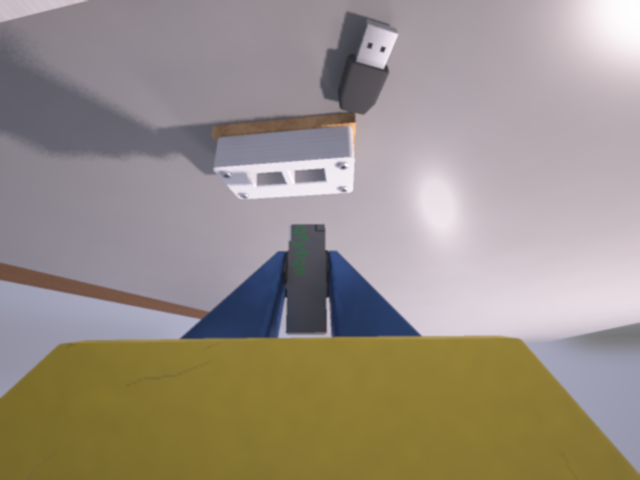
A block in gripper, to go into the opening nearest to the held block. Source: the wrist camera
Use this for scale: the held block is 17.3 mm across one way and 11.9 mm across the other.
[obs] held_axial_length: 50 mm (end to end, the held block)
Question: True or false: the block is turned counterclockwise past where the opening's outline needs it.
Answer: False
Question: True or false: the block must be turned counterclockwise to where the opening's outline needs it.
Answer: True
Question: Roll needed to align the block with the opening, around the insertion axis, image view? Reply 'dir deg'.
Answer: ccw 6.3
